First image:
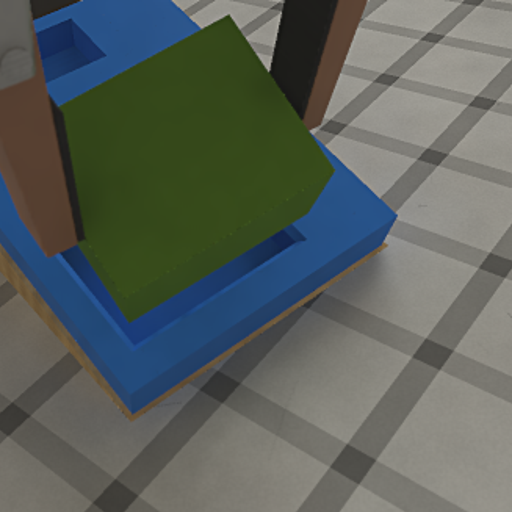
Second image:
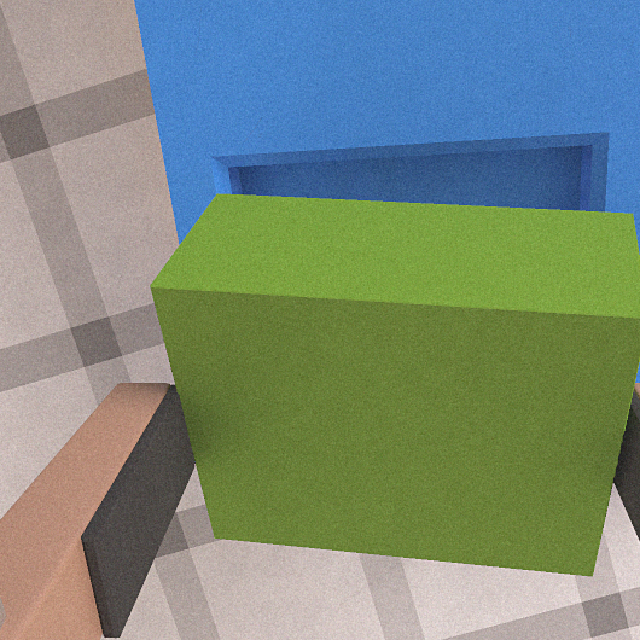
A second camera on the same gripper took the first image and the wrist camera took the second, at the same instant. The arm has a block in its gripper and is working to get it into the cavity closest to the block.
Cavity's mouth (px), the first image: (170, 232)
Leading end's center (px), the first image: (174, 198)
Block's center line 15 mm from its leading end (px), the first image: (177, 170)
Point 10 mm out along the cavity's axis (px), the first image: (171, 208)
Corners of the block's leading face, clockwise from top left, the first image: (36, 182), (217, 80), (307, 213), (129, 323)
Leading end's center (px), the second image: (419, 337)
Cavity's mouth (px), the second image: (416, 298)
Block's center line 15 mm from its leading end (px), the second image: (404, 400)
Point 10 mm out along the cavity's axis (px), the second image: (417, 318)
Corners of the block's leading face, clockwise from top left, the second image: (217, 193), (633, 212), (587, 458), (259, 431)
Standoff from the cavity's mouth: 15.2 mm
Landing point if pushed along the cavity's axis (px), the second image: (417, 305)
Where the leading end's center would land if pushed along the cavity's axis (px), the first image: (173, 235)
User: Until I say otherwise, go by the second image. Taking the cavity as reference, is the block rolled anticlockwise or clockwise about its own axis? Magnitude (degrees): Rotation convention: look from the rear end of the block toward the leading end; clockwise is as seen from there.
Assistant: 3 degrees clockwise
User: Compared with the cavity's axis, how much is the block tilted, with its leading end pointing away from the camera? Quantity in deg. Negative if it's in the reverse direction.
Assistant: -14
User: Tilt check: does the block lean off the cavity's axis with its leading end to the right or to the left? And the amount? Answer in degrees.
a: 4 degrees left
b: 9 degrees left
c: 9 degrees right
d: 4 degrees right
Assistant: c
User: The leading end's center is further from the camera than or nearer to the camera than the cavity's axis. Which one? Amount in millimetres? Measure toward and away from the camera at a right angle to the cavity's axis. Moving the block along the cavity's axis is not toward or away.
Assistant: 1.3 mm further
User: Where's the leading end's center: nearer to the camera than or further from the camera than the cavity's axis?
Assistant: Further
